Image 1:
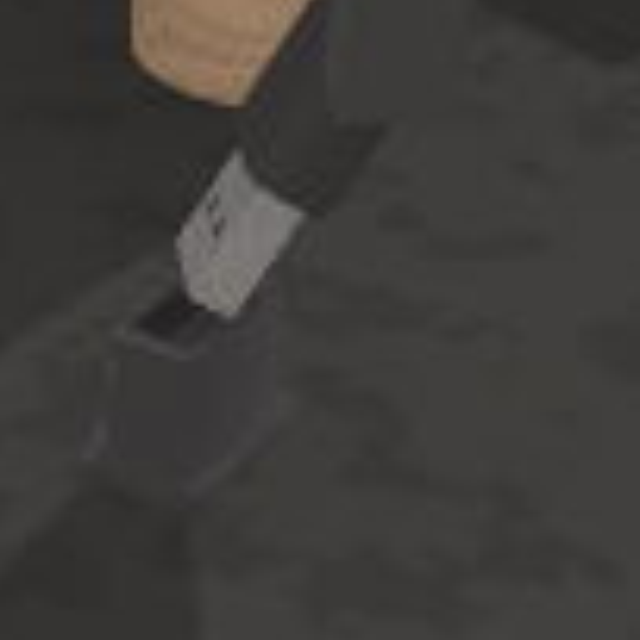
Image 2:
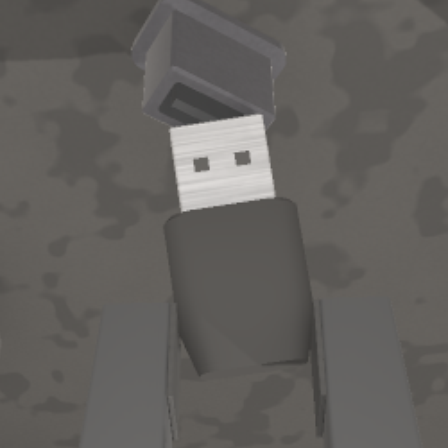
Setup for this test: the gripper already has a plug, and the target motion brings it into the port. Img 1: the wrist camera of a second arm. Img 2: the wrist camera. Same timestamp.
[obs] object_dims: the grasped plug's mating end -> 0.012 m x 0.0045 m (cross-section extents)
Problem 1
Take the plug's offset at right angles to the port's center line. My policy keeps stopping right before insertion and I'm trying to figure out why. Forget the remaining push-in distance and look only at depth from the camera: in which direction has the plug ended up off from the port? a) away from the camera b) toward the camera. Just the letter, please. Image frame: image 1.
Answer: a
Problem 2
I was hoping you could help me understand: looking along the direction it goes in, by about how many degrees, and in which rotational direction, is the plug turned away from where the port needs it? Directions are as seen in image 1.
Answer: 33.7° counterclockwise
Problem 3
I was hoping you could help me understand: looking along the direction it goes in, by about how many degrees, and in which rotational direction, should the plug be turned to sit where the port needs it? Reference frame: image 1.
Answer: 33.7° clockwise
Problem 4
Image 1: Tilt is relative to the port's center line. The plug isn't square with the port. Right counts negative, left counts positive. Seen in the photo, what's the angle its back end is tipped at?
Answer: -27.6°
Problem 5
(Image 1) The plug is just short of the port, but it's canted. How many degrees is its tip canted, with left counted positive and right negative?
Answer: +27.6°
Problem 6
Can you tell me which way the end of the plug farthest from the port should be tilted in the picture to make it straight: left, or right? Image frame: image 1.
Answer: Left
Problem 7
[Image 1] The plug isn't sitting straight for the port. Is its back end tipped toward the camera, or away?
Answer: Away
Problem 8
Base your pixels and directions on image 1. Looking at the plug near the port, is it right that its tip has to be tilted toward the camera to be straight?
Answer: No
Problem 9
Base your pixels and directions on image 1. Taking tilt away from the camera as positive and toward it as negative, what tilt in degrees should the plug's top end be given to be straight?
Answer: -10.8°
